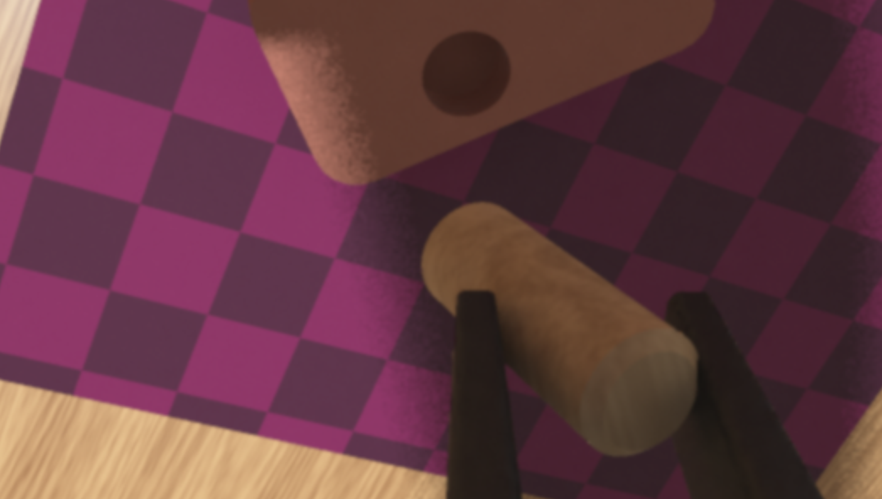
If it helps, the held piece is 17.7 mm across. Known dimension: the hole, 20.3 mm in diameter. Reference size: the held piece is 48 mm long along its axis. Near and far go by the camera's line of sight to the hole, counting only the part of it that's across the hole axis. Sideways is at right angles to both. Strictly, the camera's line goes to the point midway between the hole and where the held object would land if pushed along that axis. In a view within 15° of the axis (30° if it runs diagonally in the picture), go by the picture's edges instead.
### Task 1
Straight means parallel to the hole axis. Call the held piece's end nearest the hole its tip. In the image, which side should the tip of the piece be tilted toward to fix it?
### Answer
Right
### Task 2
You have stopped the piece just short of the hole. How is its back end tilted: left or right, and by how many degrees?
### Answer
Right, 15°
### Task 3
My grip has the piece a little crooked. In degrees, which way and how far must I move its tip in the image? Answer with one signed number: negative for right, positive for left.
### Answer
-15°
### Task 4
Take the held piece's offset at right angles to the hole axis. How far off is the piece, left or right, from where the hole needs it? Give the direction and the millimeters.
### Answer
15.5 mm left
